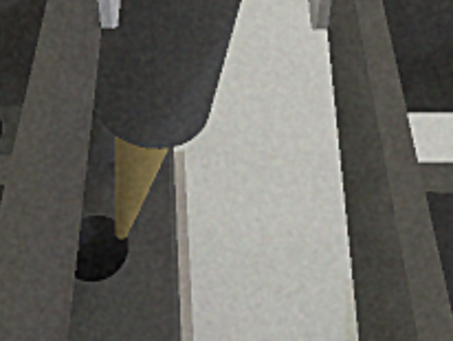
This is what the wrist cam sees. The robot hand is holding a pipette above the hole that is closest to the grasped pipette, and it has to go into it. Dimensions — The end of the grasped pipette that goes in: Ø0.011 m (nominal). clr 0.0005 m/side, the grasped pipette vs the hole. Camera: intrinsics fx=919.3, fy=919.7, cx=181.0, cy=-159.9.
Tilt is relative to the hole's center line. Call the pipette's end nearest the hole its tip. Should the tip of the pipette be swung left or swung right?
It should be swung right.

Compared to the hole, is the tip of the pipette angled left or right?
Left.

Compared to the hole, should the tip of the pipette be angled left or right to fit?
Right.

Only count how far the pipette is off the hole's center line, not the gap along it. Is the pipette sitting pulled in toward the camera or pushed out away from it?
Pushed out away from the camera, 1.5 mm.

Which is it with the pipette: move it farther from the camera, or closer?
Move it closer to the camera, 1.5 mm.

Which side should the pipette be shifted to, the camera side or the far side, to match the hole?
The camera side, 1.5 mm.

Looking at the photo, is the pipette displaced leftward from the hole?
No

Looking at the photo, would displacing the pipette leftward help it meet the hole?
Yes

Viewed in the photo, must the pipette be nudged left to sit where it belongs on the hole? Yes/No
Yes

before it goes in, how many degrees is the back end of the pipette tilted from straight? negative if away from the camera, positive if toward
-2°
